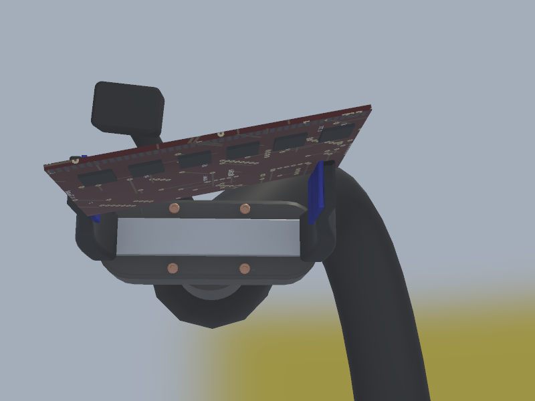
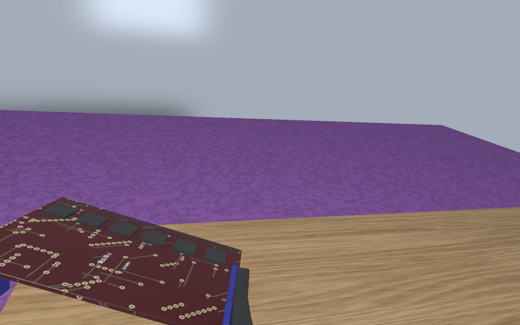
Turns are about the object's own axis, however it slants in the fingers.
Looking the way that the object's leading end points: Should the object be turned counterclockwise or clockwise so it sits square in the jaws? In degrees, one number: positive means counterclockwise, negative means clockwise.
12
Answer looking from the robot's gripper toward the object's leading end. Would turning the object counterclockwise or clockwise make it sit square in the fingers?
Counterclockwise
